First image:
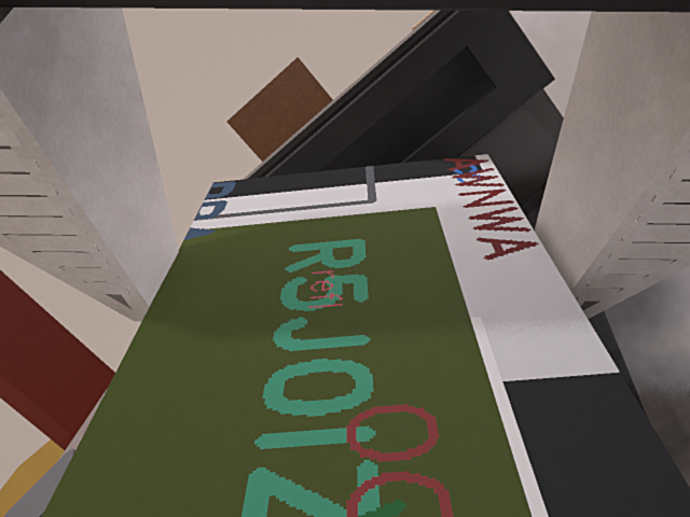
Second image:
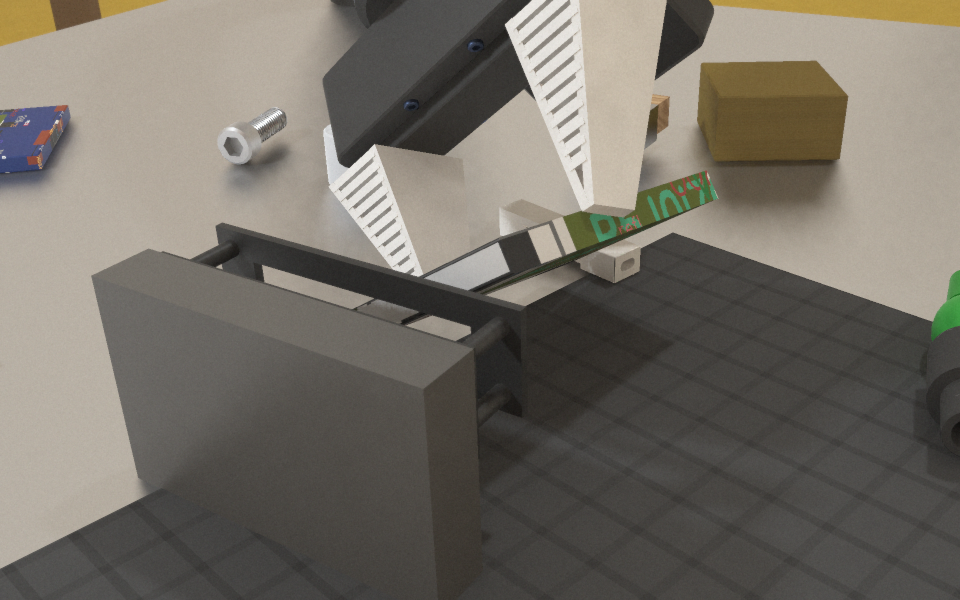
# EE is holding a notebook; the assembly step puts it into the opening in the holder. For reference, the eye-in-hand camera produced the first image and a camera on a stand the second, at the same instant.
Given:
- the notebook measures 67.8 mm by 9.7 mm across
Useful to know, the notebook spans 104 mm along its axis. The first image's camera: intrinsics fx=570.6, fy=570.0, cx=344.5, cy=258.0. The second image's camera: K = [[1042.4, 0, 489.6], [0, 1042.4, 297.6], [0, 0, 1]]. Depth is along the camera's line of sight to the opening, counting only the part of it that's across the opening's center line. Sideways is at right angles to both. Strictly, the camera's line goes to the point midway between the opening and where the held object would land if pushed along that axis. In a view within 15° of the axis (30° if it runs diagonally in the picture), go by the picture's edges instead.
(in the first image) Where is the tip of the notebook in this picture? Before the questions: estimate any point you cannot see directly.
[350, 186]
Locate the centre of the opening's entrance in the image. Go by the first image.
[374, 156]
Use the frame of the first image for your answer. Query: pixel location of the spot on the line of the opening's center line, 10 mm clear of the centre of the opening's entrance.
[375, 163]
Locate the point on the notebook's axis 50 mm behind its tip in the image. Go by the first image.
[352, 300]
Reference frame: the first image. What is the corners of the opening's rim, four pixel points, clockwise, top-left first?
[260, 220], [467, 45], [496, 87], [291, 254]
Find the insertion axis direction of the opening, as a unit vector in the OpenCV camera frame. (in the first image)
[0.00, -0.34, 0.94]
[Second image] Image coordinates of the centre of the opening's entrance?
[364, 310]
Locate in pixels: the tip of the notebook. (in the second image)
[420, 295]
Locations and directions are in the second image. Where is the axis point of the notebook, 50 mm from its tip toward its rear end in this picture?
[534, 255]
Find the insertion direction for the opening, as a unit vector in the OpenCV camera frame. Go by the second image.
[-0.54, 0.41, -0.73]
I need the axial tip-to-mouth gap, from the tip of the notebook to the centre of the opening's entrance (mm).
13 mm
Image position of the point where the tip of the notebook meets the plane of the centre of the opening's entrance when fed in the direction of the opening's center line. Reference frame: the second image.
[389, 317]
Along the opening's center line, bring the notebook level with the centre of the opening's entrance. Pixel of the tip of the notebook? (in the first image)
[350, 175]
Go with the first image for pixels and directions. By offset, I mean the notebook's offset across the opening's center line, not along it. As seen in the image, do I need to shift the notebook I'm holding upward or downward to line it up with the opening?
upward
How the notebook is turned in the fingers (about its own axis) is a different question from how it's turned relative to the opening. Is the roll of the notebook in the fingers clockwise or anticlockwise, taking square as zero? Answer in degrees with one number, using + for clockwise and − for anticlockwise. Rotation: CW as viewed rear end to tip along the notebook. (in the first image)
-7
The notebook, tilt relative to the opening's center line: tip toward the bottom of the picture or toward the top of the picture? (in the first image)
Up
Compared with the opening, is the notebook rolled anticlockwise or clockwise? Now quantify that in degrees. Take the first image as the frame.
Clockwise, 34°
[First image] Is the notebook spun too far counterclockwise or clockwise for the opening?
Clockwise
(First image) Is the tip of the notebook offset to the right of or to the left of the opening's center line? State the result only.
Left
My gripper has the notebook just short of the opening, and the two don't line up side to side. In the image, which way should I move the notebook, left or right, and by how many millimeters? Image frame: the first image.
Right, 6 mm
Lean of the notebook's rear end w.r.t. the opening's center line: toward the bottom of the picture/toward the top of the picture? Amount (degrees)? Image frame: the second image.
Down, 11°
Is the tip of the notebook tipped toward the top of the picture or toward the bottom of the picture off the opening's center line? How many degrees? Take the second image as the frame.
Up, 11°
